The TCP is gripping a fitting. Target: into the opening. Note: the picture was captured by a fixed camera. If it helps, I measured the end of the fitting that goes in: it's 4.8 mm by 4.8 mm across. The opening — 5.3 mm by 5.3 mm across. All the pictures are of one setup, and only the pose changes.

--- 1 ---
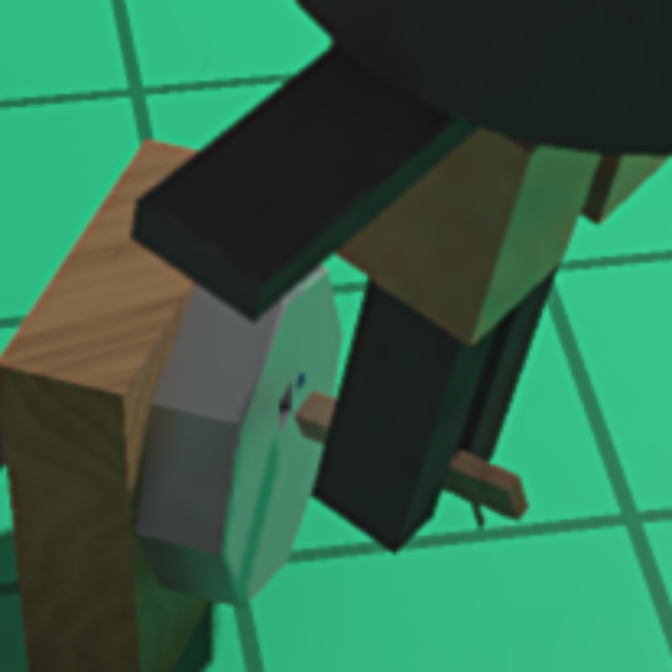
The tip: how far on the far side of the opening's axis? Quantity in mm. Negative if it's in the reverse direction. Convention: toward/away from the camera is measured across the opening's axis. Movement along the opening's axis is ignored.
-0.1
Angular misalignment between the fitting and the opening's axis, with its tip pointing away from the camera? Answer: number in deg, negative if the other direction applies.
16.6
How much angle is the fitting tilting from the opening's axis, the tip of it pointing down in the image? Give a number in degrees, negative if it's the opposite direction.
-7.4
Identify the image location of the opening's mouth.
(285, 406)

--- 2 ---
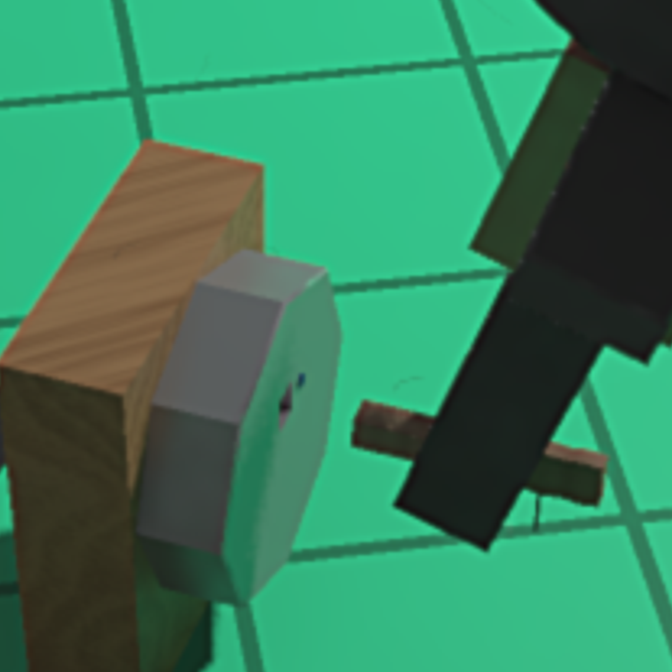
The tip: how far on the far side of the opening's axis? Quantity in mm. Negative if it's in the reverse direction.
0.0
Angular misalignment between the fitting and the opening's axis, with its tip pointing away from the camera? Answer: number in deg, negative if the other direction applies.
0.0
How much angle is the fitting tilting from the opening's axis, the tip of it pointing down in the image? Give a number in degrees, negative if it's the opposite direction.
0.0
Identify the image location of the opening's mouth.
(285, 406)

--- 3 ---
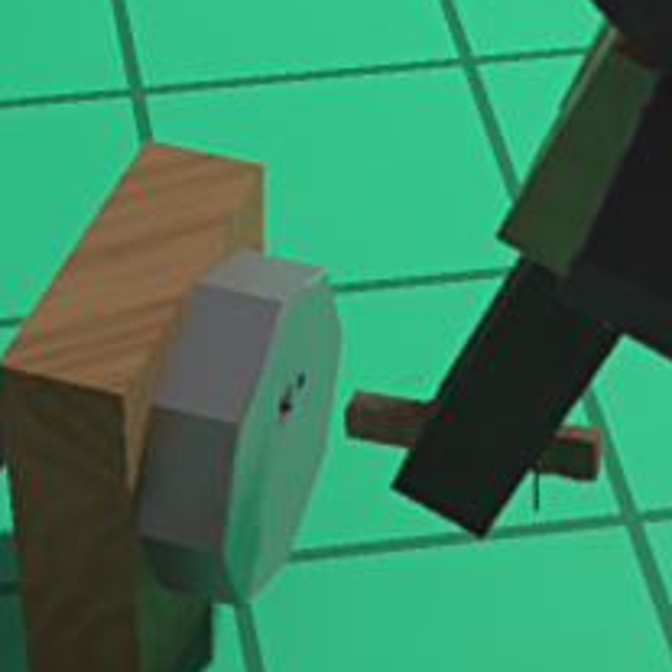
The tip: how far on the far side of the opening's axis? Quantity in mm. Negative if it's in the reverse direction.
-0.9
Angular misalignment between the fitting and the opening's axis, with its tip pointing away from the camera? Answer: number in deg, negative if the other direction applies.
3.3
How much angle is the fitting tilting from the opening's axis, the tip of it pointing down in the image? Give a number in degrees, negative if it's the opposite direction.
3.4
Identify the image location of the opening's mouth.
(285, 406)

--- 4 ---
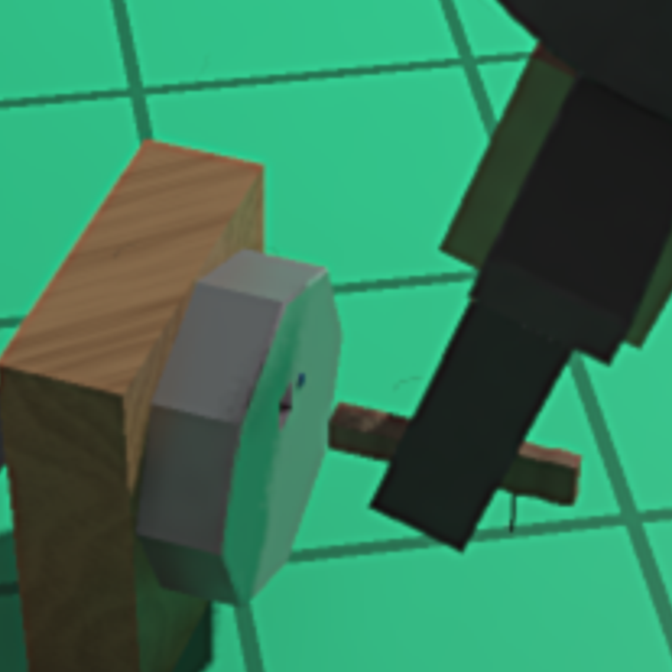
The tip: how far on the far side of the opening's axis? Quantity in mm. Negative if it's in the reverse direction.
1.1
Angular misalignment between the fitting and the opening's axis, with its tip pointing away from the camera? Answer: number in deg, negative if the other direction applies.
0.6
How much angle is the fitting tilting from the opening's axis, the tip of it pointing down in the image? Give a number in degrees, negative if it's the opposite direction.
0.5
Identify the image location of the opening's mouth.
(285, 406)

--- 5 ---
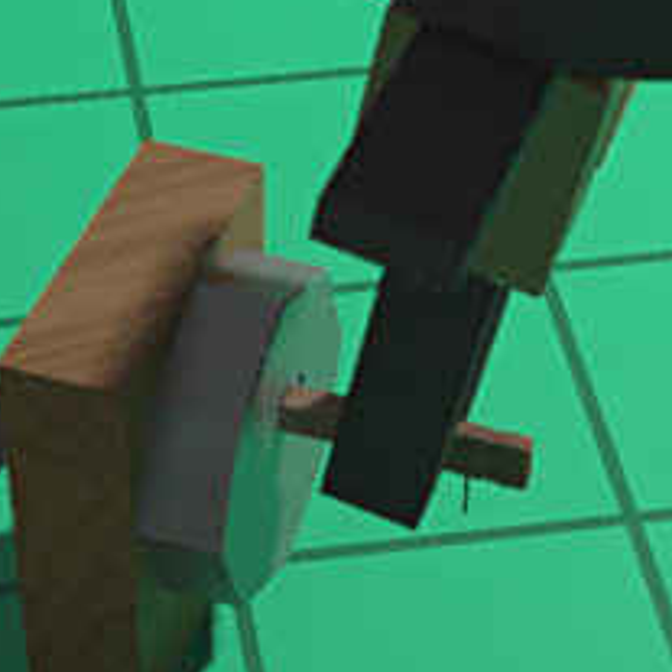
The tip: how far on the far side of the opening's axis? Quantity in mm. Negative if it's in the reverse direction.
-0.1
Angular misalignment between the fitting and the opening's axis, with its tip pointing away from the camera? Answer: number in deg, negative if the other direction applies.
0.0
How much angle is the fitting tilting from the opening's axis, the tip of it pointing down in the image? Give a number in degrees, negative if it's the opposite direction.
0.1
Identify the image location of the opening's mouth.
(285, 406)

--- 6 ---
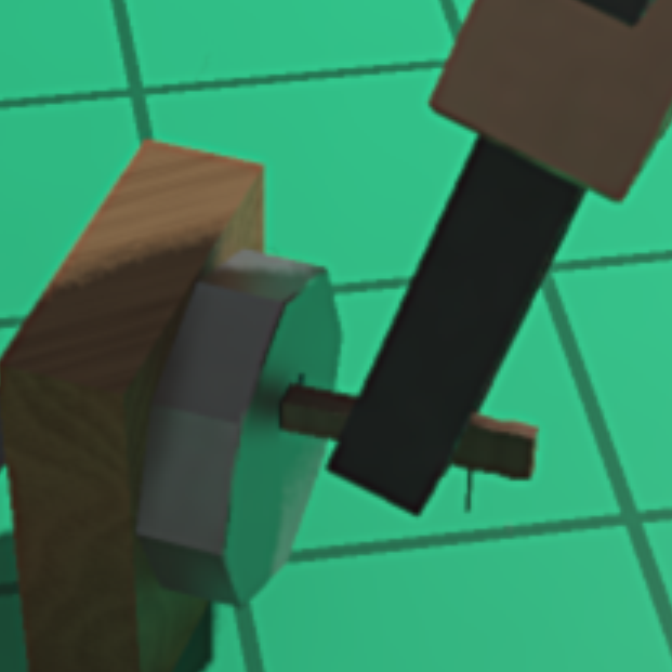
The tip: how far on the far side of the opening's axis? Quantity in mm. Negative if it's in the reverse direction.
-0.1
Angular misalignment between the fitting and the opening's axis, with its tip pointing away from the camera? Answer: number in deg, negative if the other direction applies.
-1.0
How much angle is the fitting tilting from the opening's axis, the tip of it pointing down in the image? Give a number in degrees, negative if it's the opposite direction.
2.5
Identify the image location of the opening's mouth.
(285, 406)

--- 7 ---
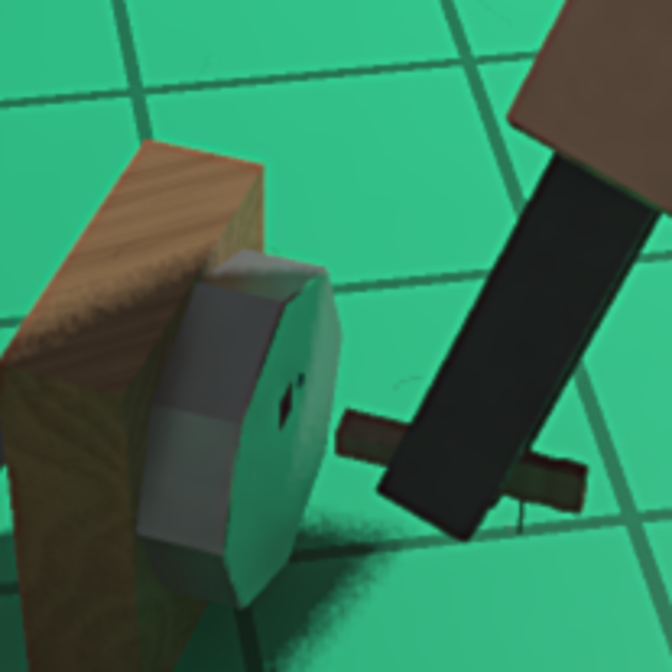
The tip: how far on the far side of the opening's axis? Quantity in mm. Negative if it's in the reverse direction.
1.5
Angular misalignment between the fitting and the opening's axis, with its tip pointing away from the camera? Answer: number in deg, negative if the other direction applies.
0.0
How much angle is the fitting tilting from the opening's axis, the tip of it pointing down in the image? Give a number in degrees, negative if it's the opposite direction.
0.0
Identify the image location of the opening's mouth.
(285, 406)
